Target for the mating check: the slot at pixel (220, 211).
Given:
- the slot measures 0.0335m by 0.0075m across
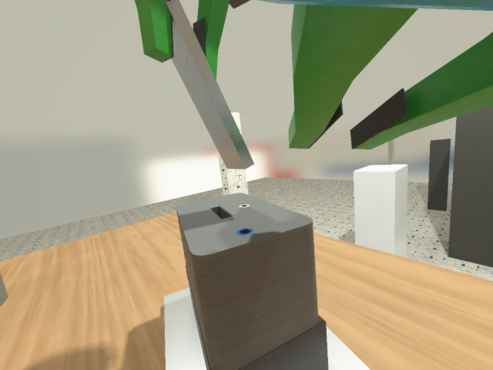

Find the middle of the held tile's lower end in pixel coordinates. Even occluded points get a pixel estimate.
(239, 166)

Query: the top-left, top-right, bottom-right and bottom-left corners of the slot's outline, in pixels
(209, 207), (219, 205), (233, 215), (222, 218)

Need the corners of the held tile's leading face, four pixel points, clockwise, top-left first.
(227, 169), (234, 164), (254, 164), (245, 169)

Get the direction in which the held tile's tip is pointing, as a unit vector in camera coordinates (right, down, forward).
[0.42, 0.86, 0.27]

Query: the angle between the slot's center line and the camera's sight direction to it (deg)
74.1

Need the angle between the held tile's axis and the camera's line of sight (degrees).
79.7

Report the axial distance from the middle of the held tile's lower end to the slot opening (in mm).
29.9

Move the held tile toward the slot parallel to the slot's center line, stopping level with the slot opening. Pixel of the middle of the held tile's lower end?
(244, 209)

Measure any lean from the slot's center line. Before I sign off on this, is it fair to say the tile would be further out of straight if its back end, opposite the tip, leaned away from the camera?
No

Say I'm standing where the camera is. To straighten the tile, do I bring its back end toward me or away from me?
Away

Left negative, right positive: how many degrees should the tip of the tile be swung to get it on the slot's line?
-19.4°

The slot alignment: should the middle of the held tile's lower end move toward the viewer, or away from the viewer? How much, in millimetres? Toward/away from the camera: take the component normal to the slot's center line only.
Hard to tell from this view: probably between 2.0 mm away and 13.0 mm away. A closer look or another angle would help.

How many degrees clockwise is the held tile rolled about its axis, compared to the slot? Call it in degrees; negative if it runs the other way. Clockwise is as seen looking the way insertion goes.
-1.8

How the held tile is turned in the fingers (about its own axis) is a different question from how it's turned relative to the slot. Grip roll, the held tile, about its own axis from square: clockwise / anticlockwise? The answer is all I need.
clockwise

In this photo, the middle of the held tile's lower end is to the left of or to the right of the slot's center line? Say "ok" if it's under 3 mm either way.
right
